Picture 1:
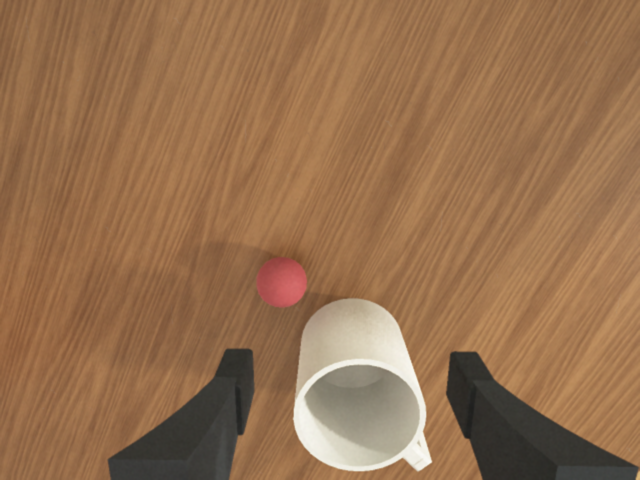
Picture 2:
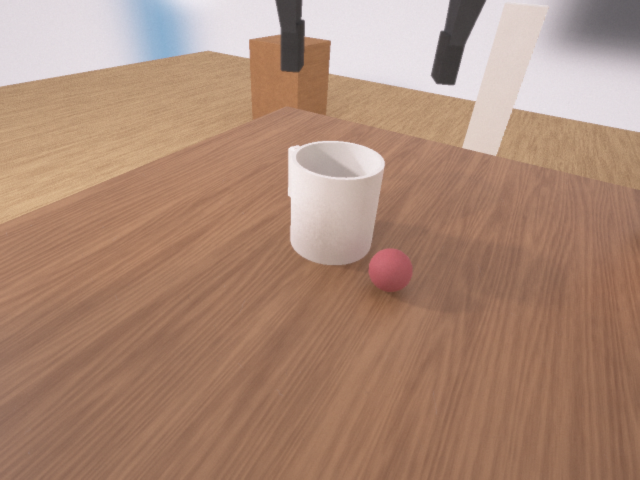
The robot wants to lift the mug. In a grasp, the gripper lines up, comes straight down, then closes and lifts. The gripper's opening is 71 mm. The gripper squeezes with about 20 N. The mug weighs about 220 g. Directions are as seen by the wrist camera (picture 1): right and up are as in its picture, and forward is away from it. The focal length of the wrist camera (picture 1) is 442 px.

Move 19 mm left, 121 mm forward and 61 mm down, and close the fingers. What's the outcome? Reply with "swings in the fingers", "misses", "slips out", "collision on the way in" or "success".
success

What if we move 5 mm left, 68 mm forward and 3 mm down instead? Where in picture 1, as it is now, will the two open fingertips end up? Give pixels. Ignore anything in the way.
(263, 338) and (400, 339)

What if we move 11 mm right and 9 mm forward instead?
(285, 364) and (468, 367)
